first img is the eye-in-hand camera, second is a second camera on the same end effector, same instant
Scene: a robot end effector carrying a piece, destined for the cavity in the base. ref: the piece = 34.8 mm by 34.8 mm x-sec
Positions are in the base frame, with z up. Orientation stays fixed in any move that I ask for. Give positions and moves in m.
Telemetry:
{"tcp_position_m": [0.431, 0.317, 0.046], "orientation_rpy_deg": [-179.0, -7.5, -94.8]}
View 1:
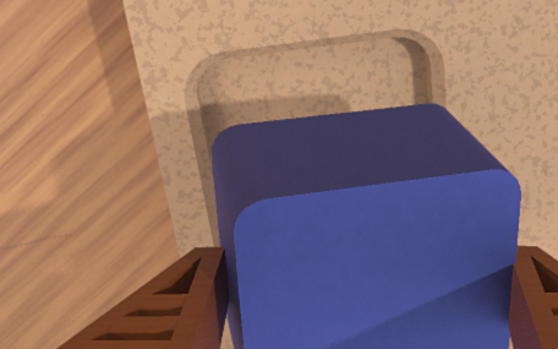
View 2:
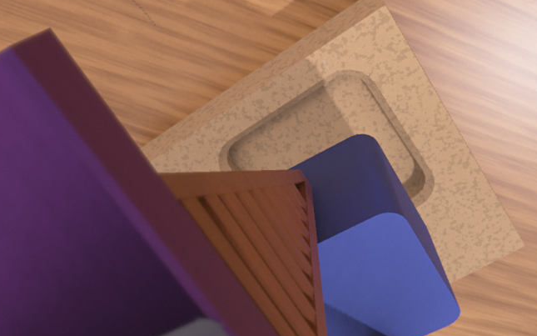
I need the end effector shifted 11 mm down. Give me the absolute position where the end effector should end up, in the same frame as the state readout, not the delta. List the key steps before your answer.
Now at [0.431, 0.317, 0.046]
Move by [0.000, 0.000, -0.011]
x: 0.431 + 0.000 = 0.431
y: 0.317 + 0.000 = 0.317
z: 0.046 - 0.011 = 0.035
=> [0.431, 0.317, 0.035]
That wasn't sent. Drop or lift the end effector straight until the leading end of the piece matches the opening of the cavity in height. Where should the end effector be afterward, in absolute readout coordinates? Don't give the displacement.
[0.431, 0.317, 0.027]
